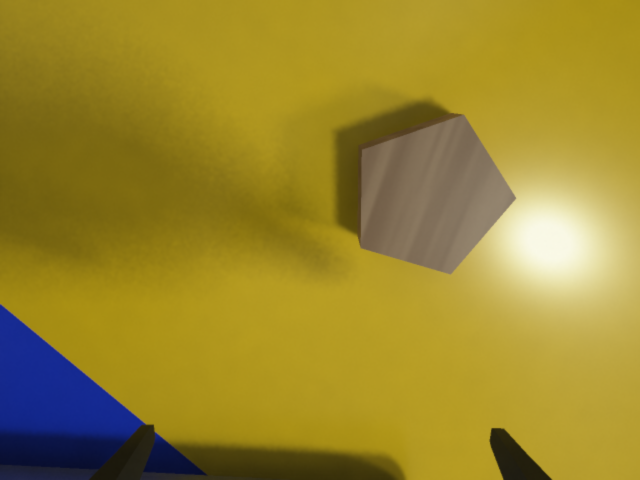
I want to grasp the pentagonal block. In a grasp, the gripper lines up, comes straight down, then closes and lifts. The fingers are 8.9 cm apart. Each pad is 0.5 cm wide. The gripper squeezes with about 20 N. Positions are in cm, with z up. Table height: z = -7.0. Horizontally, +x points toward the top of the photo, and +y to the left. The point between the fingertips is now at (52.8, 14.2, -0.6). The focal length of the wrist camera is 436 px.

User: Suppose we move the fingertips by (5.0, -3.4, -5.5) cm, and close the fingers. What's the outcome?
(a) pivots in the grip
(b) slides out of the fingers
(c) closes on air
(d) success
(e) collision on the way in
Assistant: d

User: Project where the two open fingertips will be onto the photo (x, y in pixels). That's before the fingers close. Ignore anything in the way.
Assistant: (293, 198) and (548, 201)

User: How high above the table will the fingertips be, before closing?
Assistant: 0.8 cm

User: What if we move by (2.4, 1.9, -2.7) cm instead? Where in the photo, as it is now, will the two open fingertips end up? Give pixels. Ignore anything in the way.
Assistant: (115, 302) and (404, 305)

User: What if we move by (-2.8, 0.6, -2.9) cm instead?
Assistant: (176, 434) and (431, 437)
